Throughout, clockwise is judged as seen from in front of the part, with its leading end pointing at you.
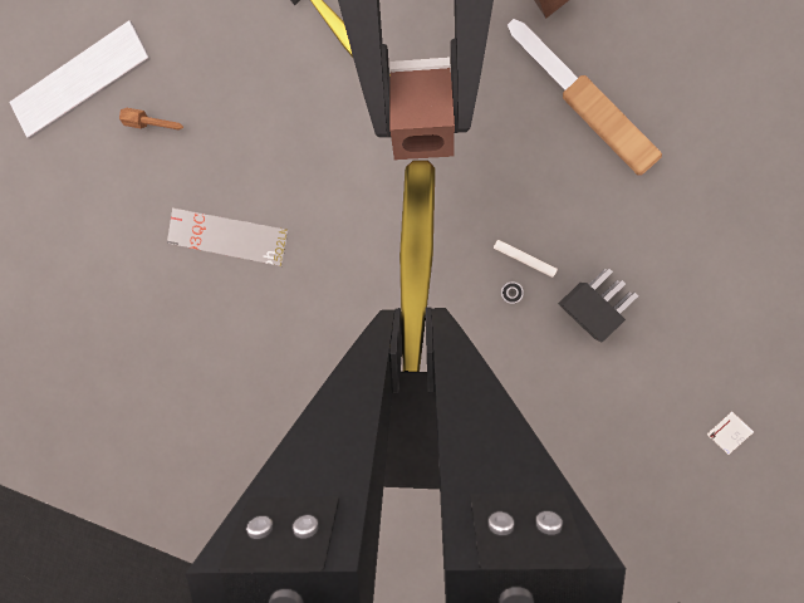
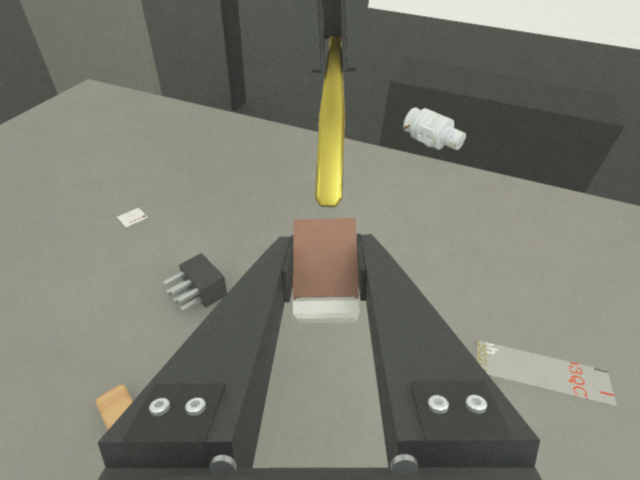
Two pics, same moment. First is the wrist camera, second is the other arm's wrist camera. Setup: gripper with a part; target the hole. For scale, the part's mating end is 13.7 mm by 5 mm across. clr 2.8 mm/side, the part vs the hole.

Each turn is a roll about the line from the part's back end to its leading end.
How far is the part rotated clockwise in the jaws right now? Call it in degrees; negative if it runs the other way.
0
